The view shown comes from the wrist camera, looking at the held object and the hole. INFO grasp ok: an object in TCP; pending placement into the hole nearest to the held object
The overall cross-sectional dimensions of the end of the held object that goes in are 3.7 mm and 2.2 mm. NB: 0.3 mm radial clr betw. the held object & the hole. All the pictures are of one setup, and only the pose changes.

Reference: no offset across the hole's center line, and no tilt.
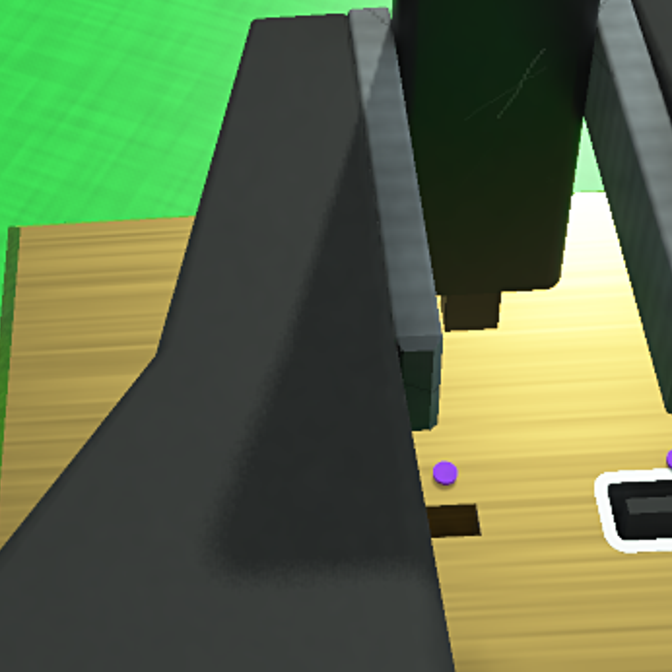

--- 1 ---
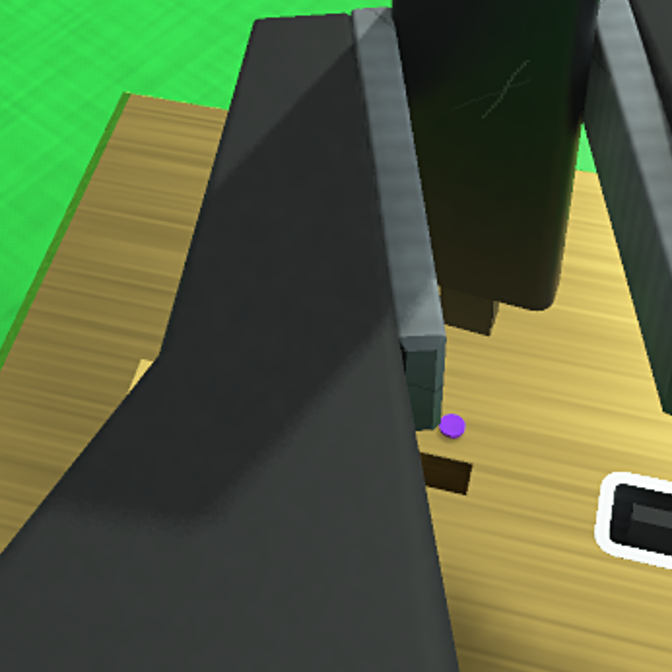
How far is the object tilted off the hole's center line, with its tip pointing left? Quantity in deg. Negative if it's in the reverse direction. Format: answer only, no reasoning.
0
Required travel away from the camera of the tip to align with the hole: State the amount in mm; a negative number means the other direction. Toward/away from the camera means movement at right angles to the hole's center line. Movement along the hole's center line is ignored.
-0.6
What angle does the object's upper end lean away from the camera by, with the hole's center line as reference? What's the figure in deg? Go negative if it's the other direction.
0
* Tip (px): (467, 318)

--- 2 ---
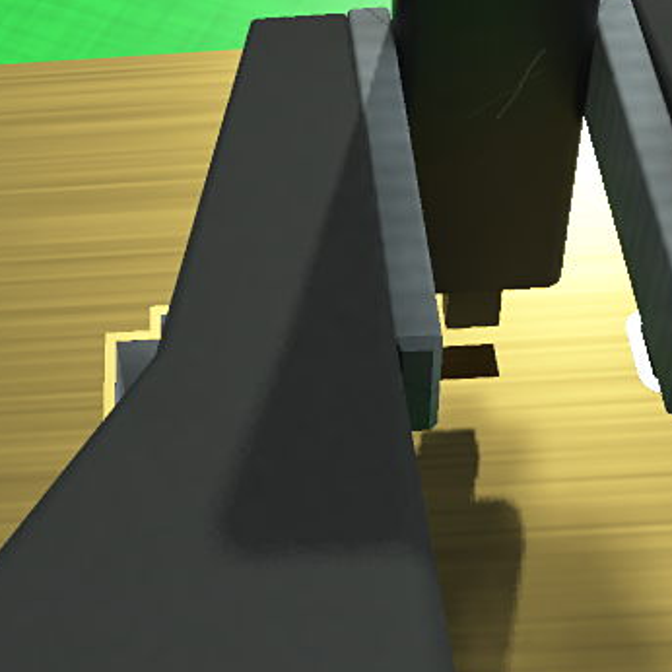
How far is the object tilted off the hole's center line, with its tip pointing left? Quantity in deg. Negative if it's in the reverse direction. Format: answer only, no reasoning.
0
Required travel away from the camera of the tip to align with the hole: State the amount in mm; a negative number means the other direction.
0.0
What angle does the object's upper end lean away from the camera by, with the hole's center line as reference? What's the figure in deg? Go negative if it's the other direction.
0
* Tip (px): (469, 315)
